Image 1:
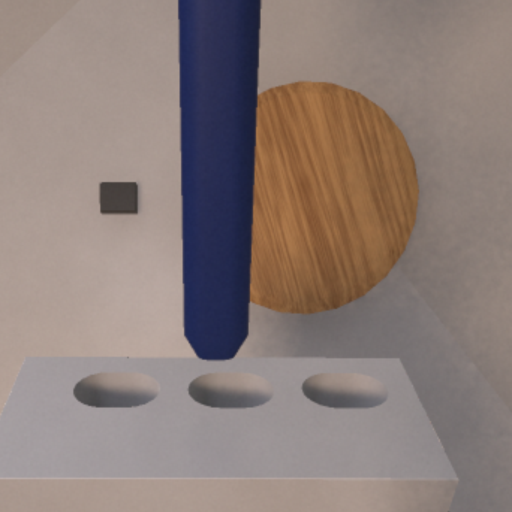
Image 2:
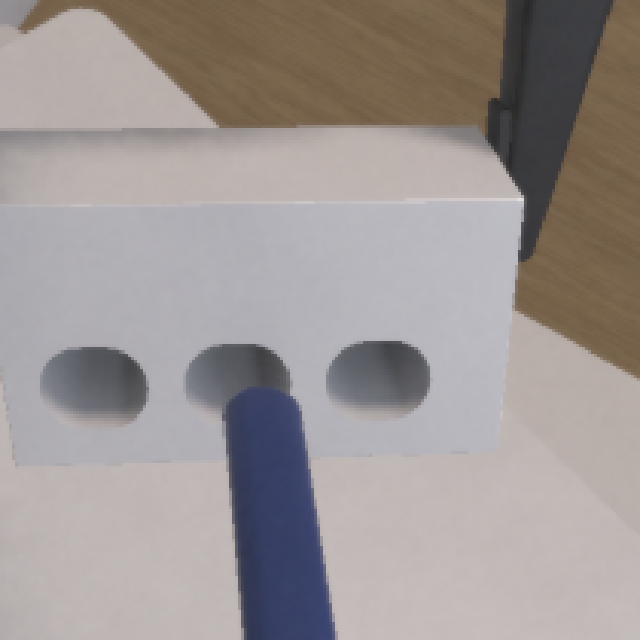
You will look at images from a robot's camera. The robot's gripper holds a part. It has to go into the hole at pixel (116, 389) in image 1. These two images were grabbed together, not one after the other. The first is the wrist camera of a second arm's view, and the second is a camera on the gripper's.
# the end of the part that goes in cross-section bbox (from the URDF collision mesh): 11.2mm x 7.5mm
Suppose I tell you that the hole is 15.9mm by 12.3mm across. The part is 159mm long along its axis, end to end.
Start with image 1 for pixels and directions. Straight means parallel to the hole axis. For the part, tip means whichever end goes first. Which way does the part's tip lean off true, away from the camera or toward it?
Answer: Toward
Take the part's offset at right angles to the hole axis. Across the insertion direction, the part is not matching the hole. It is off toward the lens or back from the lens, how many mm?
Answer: Toward the lens, 2.0 mm.
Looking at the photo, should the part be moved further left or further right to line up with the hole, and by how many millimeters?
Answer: Further left, 18.0 mm
